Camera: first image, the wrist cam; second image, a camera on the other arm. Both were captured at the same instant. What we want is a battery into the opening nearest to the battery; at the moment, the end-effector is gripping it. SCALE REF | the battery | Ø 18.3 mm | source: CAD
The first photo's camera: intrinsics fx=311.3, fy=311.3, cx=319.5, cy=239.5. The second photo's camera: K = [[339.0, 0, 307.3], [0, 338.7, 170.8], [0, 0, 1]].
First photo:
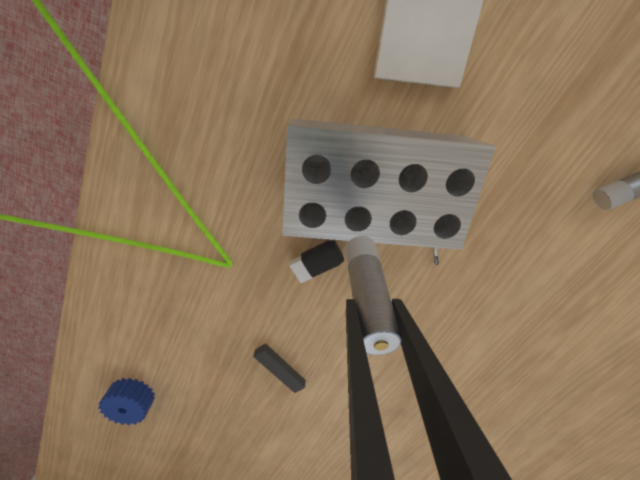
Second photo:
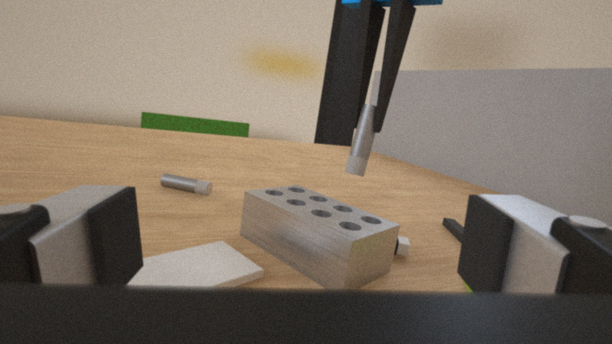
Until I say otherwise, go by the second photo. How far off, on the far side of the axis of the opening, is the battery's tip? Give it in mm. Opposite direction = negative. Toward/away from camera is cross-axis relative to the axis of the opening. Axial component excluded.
2.7
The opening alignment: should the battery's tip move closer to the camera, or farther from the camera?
closer
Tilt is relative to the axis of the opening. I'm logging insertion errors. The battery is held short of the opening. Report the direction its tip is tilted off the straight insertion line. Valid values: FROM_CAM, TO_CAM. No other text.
TO_CAM
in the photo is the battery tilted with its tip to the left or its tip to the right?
left
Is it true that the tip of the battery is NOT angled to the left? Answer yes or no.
no
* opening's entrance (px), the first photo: (358, 219)
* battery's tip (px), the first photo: (360, 247)
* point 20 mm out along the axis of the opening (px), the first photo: (361, 231)
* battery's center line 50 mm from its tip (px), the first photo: (374, 315)
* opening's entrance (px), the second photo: (343, 208)
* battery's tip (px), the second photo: (354, 174)
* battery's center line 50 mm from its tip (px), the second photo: (368, 122)
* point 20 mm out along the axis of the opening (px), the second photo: (346, 188)
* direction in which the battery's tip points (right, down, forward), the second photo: [-0.26, 0.97, 0.01]
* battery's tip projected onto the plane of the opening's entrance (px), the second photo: (347, 208)
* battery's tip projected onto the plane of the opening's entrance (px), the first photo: (354, 225)
